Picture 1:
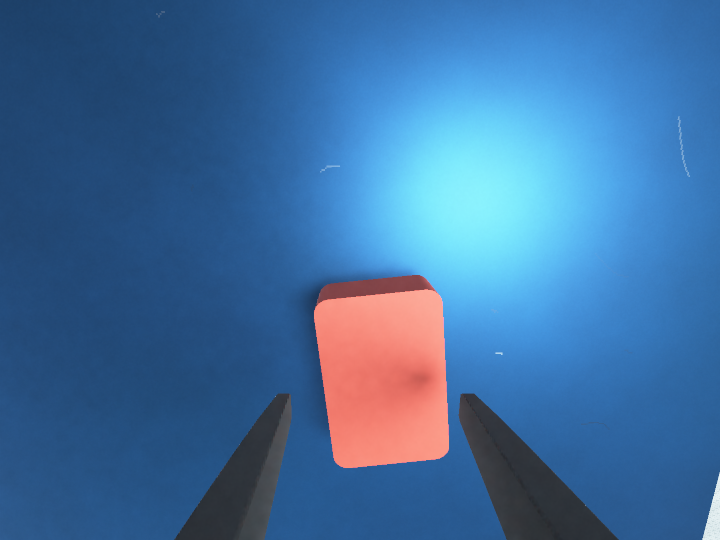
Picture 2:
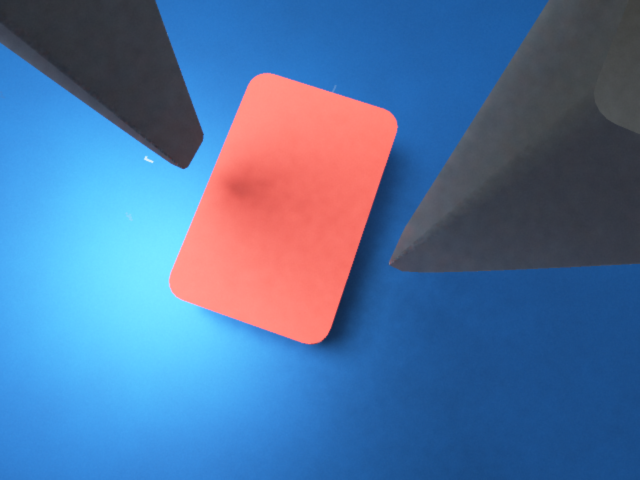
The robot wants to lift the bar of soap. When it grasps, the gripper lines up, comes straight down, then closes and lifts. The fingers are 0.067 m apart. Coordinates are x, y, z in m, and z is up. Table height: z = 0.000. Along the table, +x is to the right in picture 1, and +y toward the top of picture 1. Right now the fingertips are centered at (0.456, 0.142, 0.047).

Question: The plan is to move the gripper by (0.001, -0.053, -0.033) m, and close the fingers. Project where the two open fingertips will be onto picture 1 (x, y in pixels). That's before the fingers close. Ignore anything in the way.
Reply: (307, 456) and (435, 455)

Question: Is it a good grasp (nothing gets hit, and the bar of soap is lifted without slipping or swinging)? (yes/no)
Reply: no

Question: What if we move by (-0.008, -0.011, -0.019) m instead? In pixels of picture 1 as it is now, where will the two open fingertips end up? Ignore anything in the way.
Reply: (281, 400) and (427, 400)

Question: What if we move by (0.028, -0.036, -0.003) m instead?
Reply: (361, 474) and (516, 473)

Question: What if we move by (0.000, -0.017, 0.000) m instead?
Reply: (293, 442) and (456, 441)

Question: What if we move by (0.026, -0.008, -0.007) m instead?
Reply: (357, 411) and (513, 411)

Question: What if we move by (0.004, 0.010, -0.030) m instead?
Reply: (308, 347) and (450, 347)
